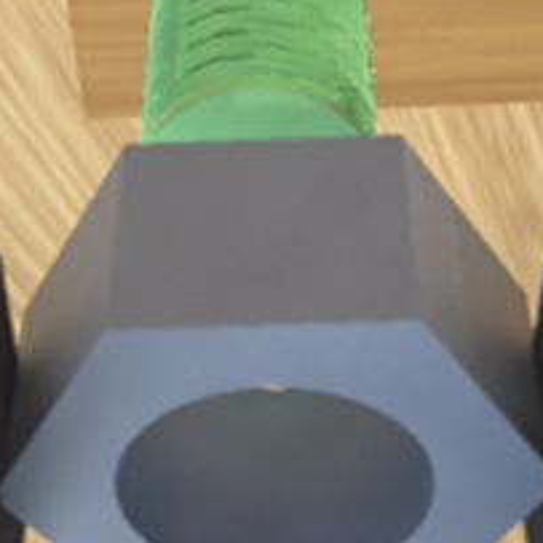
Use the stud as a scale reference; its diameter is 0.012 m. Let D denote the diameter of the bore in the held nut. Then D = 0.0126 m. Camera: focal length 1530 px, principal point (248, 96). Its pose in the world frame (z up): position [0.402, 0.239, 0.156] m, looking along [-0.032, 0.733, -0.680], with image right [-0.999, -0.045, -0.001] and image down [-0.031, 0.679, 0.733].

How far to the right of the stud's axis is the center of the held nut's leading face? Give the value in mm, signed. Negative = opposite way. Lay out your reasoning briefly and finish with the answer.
Leading end at (273, 297), stud at (259, 177)
Gap along the axis ≈ 7.9 mm
Pushed straight on, it lands at (273, 174)
Its miss has a component of 13.6 px to the right
Scale that way ≈ 20.75 px/mm
Offset = 13.6 / 20.75 = 0.7 mm
Answer: +0.7

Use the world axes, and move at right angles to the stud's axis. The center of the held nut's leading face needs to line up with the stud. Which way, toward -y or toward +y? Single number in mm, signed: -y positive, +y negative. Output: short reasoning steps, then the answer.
Move to the right ≈ -0.7 mm, along [-1.00, -0.05, 0.01]
Move away from the viewer ≈ 0.2 mm, along [-0.05, 0.99, 0.13]
y: -0.7 × -0.05 + 0.2 × 0.99 = 0.2 mm
Answer: -0.2

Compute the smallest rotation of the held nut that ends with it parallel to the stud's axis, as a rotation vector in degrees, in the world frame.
[0, 0, 0]

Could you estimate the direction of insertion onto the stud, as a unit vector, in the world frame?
[-0.01, 0.13, -0.99]

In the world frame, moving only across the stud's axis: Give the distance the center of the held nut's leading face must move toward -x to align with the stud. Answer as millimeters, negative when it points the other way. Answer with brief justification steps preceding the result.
Move to the right ≈ -0.7 mm, along [-1.00, -0.05, 0.01]
Move away from the viewer ≈ 0.2 mm, along [-0.05, 0.99, 0.13]
x: -0.7 × -1.0 + 0.2 × -0.05 = 0.7 mm
Answer: -0.7

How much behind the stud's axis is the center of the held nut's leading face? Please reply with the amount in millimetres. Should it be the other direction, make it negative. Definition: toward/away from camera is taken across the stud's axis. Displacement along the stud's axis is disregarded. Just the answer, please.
-0.2

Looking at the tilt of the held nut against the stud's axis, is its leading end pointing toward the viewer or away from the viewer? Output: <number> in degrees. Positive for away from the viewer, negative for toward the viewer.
0
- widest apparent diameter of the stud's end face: 238 px
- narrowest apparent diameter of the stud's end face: 174 px
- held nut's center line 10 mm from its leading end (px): (274, 486)
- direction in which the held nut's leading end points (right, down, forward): [0.01, -0.64, 0.77]
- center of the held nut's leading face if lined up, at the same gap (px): (258, 299)
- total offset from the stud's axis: 0.7 mm
